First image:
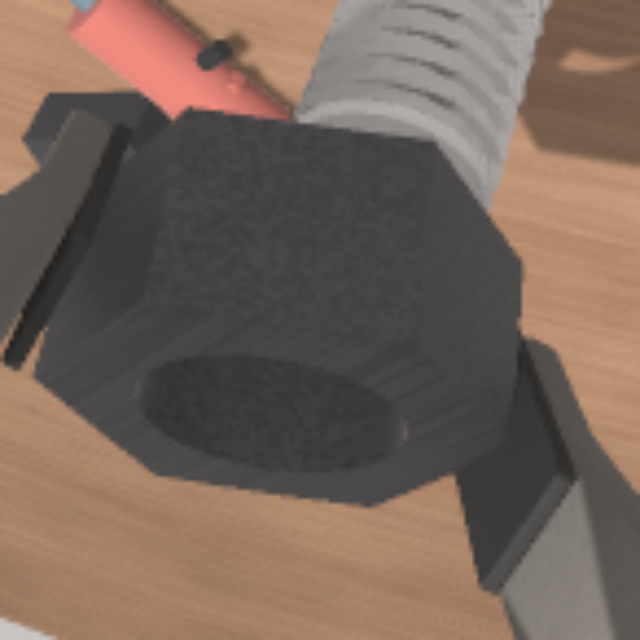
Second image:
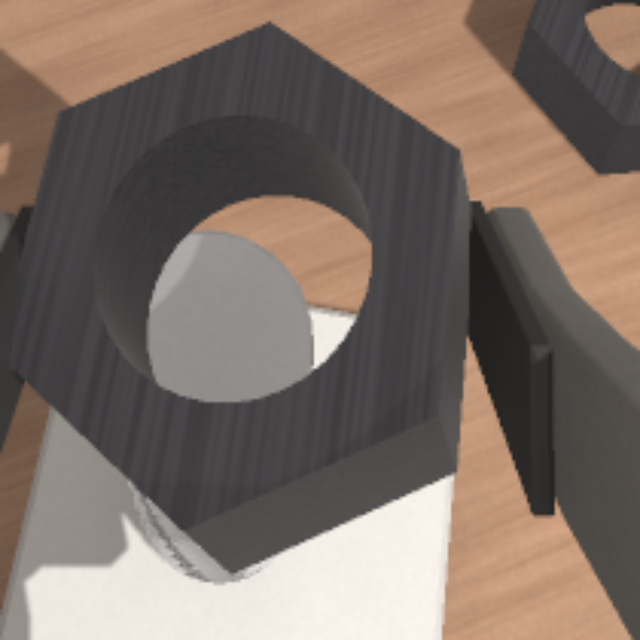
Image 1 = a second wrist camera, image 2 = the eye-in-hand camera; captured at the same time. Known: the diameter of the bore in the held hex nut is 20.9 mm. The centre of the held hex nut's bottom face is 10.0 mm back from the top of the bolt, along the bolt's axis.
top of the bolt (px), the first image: [384, 182]
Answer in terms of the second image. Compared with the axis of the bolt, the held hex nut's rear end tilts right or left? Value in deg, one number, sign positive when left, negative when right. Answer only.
10
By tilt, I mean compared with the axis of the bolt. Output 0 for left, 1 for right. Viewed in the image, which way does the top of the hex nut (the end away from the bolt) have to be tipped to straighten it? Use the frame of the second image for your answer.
1
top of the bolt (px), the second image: [204, 336]
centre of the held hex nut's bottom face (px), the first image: [300, 232]
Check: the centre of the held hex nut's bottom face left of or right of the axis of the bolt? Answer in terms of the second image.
right
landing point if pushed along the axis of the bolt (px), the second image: [270, 357]
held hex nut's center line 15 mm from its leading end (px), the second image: [236, 259]
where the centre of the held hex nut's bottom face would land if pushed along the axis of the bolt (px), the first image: [335, 142]
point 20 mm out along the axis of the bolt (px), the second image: [197, 256]
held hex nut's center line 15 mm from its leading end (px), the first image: [273, 395]
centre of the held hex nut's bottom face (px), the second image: [270, 320]
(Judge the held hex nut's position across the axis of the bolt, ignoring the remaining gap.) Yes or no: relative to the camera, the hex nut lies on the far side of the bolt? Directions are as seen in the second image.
No
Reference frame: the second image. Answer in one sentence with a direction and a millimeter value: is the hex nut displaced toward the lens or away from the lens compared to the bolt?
It is displaced 2.0 mm toward the lens.
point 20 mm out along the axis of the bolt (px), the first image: [317, 371]
